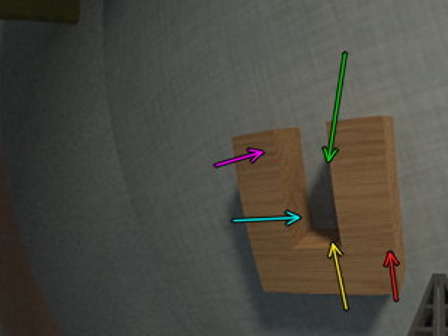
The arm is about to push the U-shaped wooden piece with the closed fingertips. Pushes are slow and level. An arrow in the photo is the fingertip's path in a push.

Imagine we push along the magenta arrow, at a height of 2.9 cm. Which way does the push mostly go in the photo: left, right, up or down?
right

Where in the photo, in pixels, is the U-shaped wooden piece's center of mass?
(322, 214)

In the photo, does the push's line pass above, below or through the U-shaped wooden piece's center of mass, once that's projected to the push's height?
Above it

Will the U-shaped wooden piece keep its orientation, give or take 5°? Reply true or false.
false
